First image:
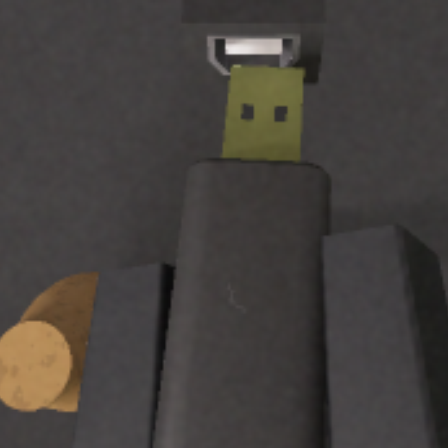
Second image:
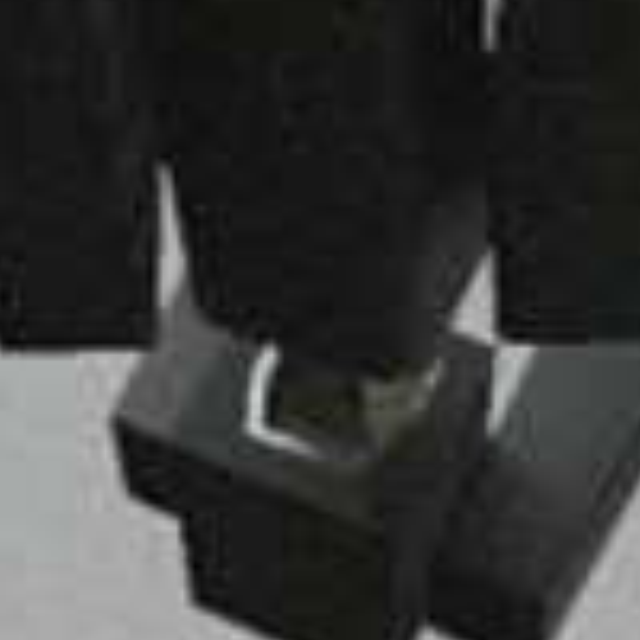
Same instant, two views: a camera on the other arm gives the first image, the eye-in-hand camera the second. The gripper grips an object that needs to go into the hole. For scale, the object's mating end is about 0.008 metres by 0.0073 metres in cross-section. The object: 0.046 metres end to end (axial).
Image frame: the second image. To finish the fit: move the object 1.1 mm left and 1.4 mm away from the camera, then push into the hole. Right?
No. Swing the object's rear end 3.0° right and 3.5° towards the camera, pivoting on its leading end. Then make that move, and push it straight in.
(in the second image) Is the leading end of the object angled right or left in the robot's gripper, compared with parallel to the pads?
Right
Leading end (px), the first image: (268, 81)
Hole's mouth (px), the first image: (253, 55)
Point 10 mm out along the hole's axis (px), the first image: (253, 138)
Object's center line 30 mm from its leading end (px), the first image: (246, 370)
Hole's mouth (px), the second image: (334, 393)
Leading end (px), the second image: (353, 389)
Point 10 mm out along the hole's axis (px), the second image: (333, 306)
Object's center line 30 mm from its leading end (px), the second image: (321, 51)
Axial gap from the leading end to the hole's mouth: 2.9 mm
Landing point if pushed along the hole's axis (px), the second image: (353, 412)
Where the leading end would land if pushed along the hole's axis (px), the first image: (268, 58)
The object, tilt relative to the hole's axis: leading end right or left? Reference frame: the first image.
Right
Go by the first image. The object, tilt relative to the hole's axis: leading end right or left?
Right
